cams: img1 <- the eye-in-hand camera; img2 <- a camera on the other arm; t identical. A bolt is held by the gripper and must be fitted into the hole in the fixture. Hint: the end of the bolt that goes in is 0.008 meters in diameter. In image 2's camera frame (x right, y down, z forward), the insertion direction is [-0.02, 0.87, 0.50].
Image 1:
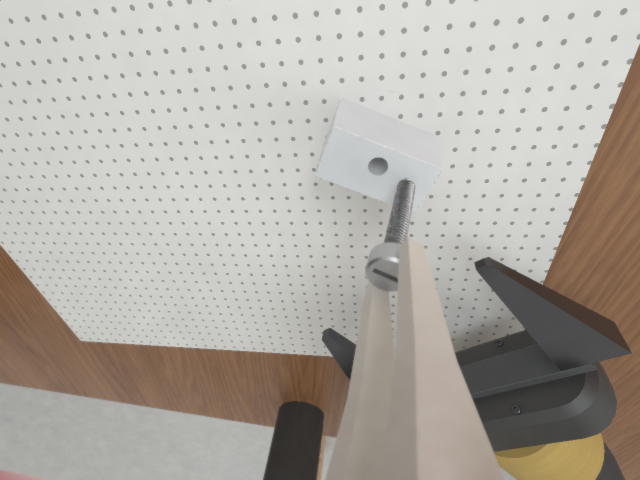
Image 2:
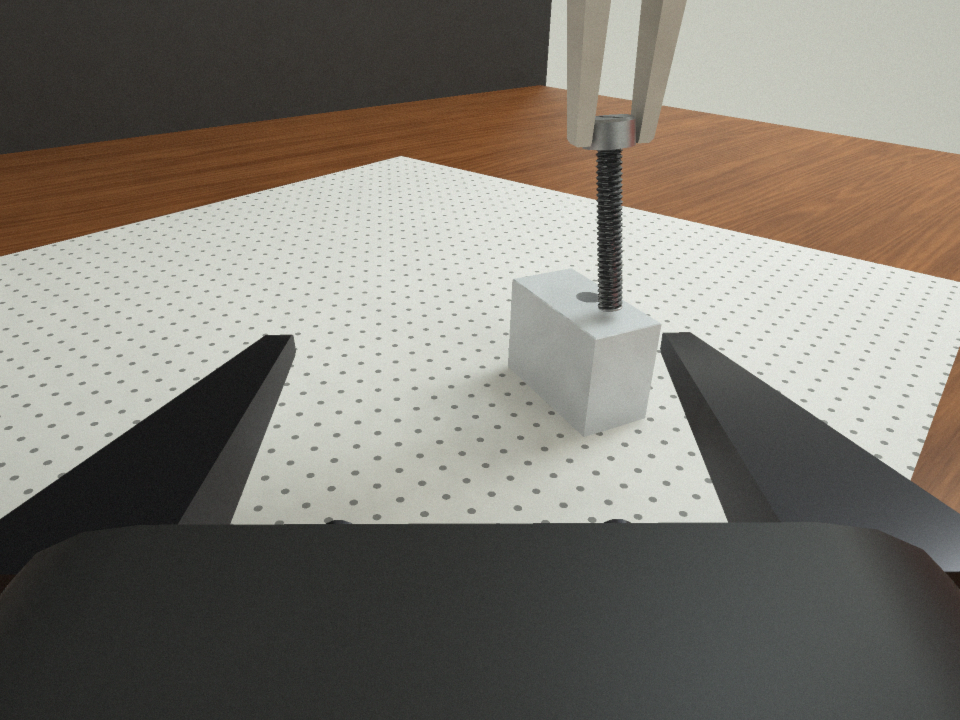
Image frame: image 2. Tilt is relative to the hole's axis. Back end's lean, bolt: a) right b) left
b
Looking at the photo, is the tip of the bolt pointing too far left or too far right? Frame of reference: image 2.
It's pointing too far right.
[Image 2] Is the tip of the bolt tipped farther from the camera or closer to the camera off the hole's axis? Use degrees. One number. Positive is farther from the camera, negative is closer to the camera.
-4
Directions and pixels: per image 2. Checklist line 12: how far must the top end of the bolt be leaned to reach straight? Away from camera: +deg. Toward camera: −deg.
-4°
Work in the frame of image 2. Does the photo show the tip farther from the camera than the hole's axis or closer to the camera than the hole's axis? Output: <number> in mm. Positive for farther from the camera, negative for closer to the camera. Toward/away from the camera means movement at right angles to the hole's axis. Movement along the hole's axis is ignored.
-13.0
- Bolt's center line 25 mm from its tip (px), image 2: [609, 230]
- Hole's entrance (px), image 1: [378, 166]
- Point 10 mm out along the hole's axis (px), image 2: [591, 269]
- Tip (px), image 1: [406, 186]
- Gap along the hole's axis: 2.8 mm
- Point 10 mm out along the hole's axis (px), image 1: [377, 177]
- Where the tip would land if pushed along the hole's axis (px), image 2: [609, 315]
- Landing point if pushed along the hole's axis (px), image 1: [406, 182]
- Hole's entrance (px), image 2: [588, 297]
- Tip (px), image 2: [610, 308]
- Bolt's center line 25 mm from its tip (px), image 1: [399, 218]
